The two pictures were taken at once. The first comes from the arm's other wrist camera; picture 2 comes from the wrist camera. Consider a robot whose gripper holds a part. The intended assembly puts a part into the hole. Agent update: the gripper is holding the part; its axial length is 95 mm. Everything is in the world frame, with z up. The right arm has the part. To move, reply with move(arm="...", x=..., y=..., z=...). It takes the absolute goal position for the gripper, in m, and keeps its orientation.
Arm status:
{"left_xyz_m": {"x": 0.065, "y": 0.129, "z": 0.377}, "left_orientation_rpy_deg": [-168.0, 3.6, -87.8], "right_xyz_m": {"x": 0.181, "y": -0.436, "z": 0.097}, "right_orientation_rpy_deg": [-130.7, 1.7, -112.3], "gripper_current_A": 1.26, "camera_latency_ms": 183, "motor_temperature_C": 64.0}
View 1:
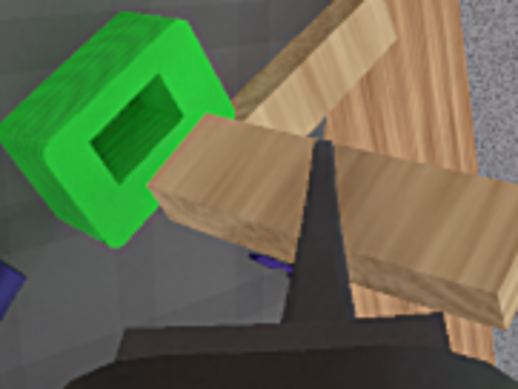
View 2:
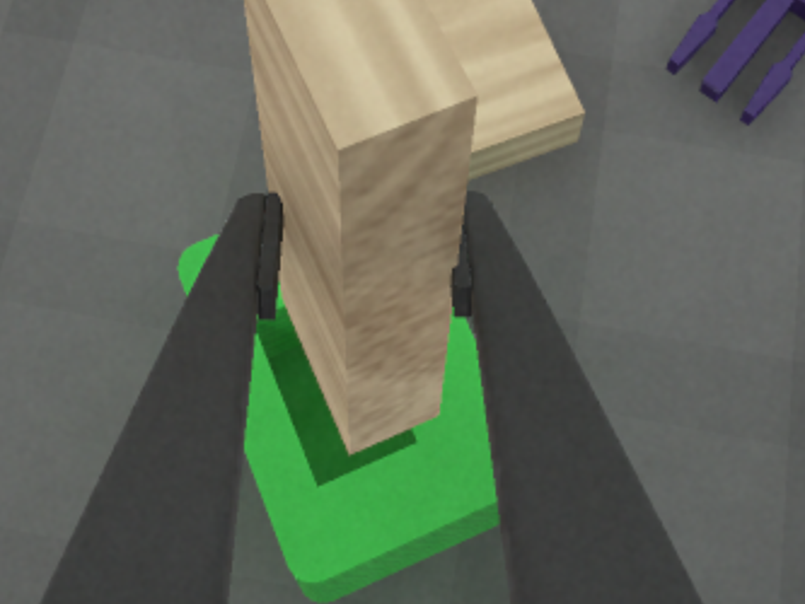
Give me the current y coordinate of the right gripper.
-0.436 m
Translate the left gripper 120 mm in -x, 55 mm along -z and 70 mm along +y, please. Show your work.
Now at {"x": 0.065, "y": 0.129, "z": 0.377}
Move by {"x": -0.120, "y": 0.070, "z": -0.055}
x: 0.065 - 0.120 = -0.055
y: 0.129 + 0.070 = 0.199
z: 0.377 - 0.055 = 0.322
So: move(arm="left", x=-0.055, y=0.199, z=0.322)
